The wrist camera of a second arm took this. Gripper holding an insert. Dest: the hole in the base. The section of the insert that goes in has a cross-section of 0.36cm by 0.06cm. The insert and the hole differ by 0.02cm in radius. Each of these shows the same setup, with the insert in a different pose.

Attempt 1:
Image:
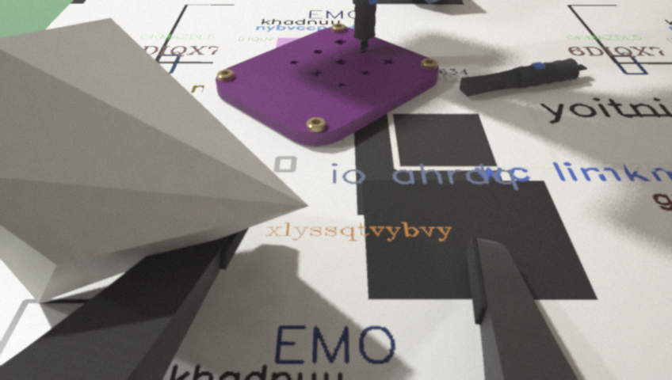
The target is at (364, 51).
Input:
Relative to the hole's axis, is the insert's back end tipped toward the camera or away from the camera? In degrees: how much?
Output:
0.0 deg
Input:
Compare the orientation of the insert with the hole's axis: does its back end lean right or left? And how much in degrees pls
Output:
0.0 deg
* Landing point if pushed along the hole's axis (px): (364, 51)
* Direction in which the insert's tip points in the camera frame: [0.00, 0.78, 0.63]

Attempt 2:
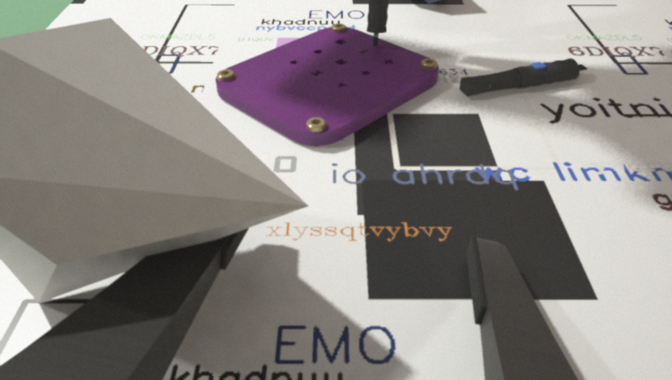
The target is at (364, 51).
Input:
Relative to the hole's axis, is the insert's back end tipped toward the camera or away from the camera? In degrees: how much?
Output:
13.8 deg away
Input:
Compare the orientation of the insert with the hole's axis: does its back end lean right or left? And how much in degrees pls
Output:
1.7 deg right
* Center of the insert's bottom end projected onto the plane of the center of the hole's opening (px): (375, 47)
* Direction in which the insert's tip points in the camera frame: [-0.05, 0.90, 0.43]
